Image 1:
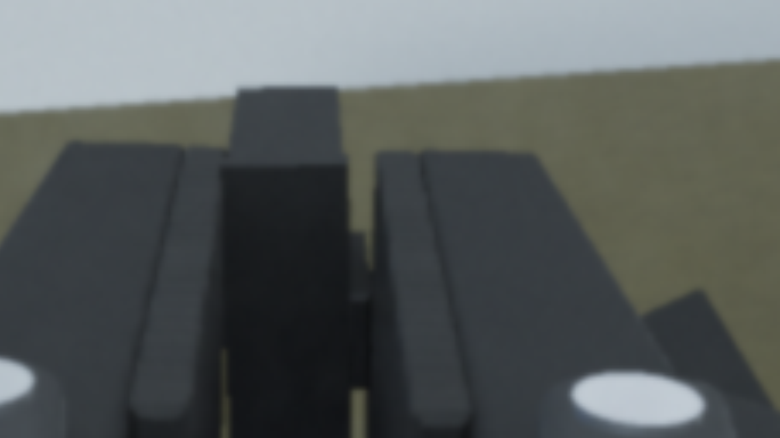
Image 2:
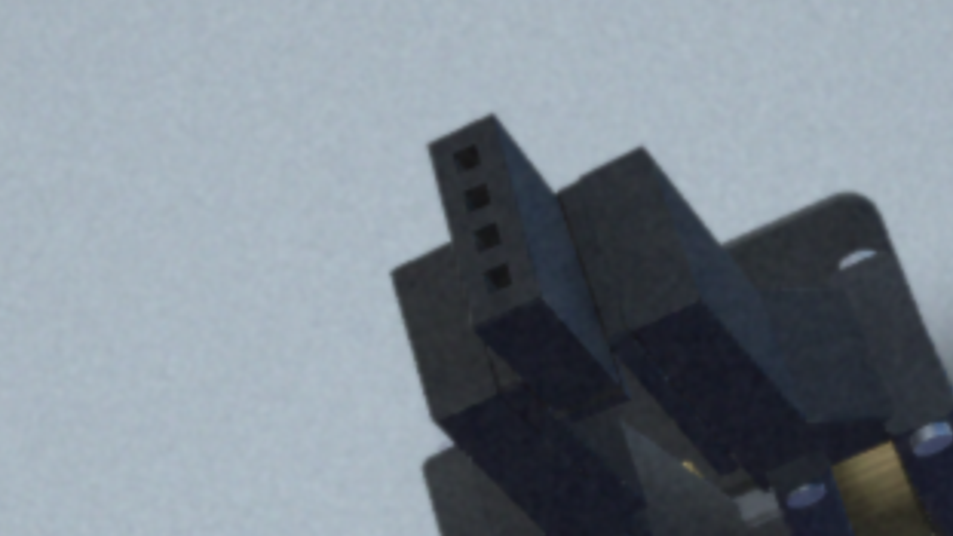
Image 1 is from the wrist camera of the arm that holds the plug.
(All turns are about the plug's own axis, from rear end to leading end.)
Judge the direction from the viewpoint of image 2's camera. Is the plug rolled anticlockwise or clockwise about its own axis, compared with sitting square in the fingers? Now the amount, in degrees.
3 degrees clockwise
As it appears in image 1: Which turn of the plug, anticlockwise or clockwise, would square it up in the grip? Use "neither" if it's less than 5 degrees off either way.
neither
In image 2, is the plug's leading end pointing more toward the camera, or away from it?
toward
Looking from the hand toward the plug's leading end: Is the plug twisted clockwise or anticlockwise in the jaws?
anticlockwise
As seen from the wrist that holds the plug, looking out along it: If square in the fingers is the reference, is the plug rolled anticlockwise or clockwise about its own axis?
anticlockwise
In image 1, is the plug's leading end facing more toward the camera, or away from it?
away
